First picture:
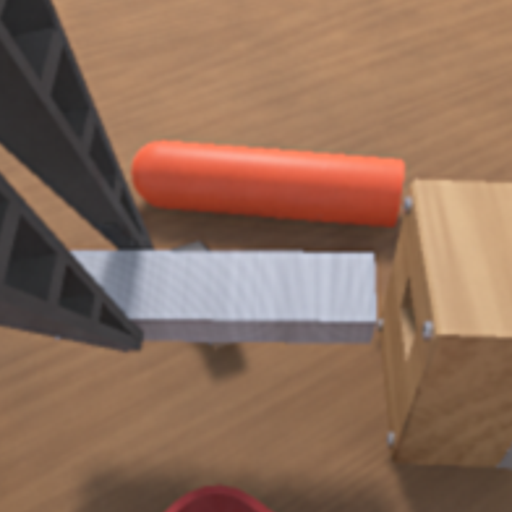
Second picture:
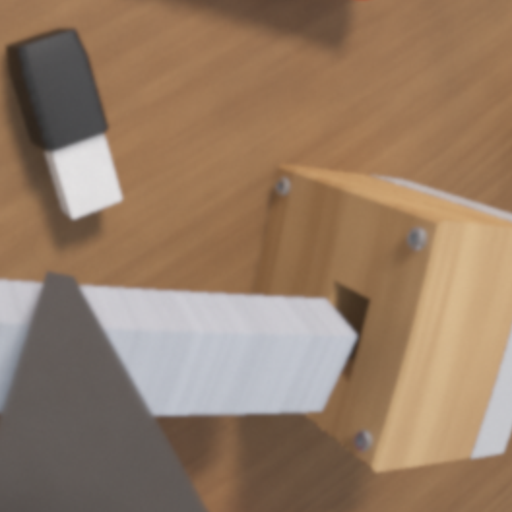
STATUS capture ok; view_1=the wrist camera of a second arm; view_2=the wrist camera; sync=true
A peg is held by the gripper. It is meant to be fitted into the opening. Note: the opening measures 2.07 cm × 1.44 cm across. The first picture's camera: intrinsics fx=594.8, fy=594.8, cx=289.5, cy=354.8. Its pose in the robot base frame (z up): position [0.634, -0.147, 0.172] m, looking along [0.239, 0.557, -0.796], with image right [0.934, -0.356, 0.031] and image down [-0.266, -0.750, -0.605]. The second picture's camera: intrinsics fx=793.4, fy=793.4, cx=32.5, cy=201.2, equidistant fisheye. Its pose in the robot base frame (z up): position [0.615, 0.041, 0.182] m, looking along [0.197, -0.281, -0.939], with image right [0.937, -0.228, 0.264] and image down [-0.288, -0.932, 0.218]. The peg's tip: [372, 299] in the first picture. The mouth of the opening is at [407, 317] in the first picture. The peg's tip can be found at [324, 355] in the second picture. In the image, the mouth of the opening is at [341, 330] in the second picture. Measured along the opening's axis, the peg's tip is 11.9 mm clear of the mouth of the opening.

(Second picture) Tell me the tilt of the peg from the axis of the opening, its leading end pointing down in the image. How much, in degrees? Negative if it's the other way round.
1

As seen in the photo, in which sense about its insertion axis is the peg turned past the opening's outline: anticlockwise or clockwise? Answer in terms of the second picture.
clockwise

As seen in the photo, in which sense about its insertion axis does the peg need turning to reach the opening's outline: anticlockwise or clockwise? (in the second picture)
anticlockwise

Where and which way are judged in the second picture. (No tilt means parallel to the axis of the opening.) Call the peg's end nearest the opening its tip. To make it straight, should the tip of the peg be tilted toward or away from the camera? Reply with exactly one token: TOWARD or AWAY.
AWAY

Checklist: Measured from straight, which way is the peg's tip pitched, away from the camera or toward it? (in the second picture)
The tip is pitched 2° toward the camera.

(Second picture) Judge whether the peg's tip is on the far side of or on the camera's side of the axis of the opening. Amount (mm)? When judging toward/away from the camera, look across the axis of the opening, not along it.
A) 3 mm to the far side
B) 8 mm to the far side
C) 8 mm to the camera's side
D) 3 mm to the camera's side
C

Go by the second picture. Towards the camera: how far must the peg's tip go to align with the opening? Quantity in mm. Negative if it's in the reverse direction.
-8
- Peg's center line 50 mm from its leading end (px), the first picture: [191, 297]
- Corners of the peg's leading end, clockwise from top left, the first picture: [373, 253], [376, 321], [370, 343], [368, 280]
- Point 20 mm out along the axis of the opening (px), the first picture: [339, 315]
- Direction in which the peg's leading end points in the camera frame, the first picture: [1.00, 0.01, -0.02]
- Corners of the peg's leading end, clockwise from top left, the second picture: [325, 299], [356, 335], [321, 411], [294, 372]
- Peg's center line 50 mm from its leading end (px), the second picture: [115, 351]
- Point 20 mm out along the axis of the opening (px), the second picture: [274, 330]
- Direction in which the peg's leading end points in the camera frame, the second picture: [0.96, 0.09, 0.25]
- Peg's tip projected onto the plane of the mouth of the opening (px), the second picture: [363, 354]
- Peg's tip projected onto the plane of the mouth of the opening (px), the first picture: [415, 300]

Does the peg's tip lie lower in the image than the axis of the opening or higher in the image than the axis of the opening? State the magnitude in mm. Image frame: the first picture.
Higher, 5 mm

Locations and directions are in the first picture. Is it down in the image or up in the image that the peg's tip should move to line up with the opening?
Down
